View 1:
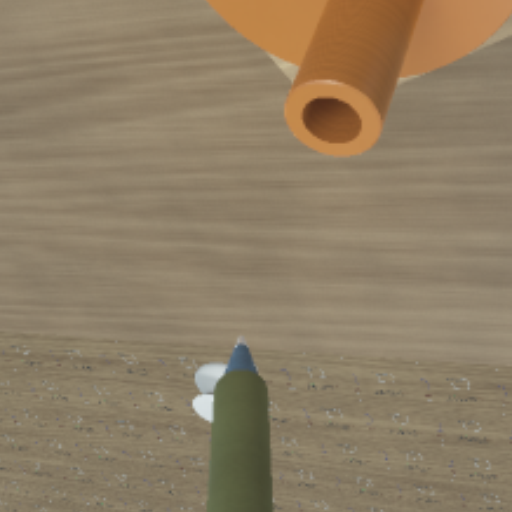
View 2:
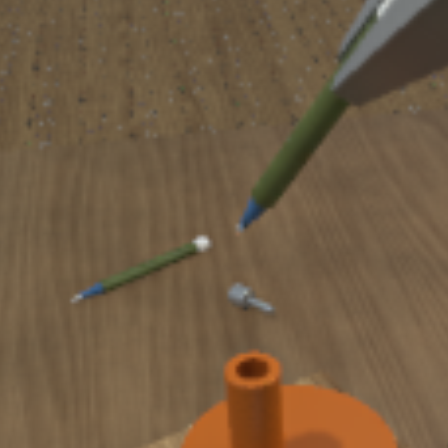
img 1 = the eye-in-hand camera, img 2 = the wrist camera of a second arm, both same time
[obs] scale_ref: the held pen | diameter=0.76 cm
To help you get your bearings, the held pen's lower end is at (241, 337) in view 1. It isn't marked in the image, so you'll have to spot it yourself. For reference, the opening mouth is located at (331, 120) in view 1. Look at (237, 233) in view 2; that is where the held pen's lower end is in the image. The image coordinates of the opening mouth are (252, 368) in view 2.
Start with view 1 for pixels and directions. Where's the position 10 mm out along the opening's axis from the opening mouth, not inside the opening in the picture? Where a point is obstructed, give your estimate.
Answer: (317, 159)
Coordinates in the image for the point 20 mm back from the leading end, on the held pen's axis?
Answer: (240, 400)
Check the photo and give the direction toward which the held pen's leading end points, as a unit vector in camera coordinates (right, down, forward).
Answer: [0.00, -0.40, 0.91]
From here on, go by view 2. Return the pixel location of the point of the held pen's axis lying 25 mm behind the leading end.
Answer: (274, 182)
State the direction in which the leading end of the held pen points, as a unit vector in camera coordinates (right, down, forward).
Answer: [-0.43, 0.49, 0.76]
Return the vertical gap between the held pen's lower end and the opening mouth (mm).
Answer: 48
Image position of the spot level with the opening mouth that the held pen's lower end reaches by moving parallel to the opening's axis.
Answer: (245, 364)
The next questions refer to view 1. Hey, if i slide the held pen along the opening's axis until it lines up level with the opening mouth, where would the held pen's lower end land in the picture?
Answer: (320, 128)
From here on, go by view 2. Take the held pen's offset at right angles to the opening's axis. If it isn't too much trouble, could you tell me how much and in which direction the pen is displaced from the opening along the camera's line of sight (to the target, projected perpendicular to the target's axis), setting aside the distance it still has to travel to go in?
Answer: 2 mm away from the camera
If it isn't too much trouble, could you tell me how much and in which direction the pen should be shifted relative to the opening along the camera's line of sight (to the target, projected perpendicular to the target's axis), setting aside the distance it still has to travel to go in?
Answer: 2 mm toward the camera
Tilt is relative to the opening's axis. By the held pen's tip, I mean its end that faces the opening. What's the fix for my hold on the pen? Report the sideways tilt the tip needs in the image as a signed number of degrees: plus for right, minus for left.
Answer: 26°
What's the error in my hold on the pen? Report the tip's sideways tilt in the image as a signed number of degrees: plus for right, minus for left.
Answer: -26°
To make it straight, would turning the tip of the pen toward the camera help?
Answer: Yes
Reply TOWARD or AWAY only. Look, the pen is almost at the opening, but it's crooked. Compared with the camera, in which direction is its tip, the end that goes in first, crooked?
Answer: AWAY
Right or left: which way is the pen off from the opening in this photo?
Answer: It's off to the left.
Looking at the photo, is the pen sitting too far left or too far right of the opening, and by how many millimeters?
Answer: Too far left, 2 mm
